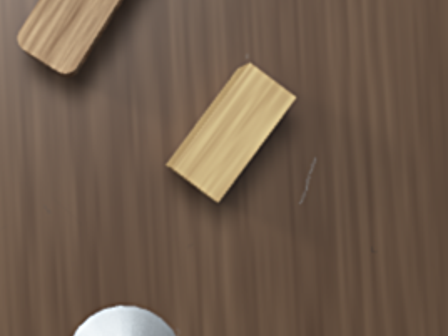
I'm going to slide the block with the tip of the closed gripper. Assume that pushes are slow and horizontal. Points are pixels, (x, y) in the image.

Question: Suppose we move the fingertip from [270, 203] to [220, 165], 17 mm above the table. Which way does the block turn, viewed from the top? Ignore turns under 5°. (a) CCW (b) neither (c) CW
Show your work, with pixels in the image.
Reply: In the image, it goes mostly left.
The center of mass is at [228, 132].
The push's line passes below the center of mass.
Pushing left, below the center of mass, turns it clockwise.
Answer: c
